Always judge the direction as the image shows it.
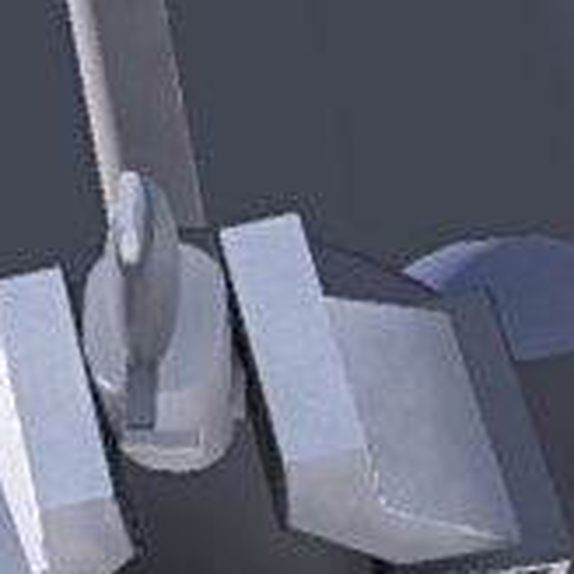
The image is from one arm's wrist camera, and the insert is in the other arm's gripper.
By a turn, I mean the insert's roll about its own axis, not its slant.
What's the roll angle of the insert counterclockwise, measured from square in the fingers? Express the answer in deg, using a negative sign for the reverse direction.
-15
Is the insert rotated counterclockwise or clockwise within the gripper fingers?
clockwise
